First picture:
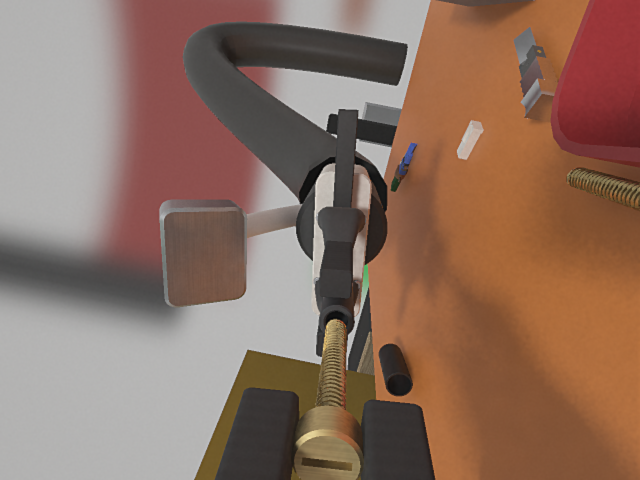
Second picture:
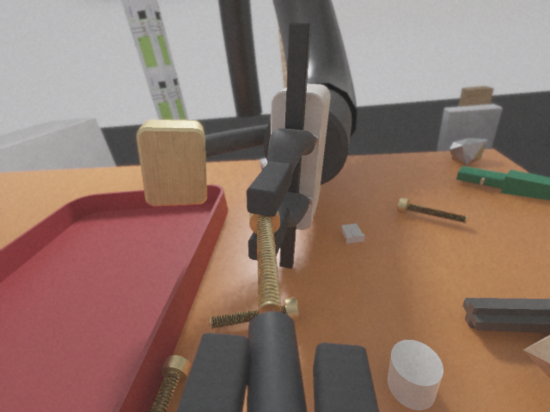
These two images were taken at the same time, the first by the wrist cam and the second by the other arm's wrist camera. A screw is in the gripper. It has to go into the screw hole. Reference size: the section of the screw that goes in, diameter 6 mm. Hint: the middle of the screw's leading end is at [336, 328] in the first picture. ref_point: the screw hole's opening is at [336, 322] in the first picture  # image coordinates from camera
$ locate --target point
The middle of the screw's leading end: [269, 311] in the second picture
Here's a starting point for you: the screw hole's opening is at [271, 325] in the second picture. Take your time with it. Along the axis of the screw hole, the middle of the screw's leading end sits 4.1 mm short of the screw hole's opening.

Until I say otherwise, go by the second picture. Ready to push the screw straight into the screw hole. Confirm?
Yes. It's lined up and straight, so guide it straight in.
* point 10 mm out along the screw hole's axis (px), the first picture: [335, 339]
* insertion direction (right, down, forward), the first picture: [0.08, -0.20, 0.98]
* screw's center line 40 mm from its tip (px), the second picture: [264, 221]
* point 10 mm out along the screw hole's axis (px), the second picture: [269, 292]
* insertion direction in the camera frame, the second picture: [0.07, 0.51, -0.86]
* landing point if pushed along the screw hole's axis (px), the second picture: [270, 325]
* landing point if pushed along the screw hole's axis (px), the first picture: [336, 321]
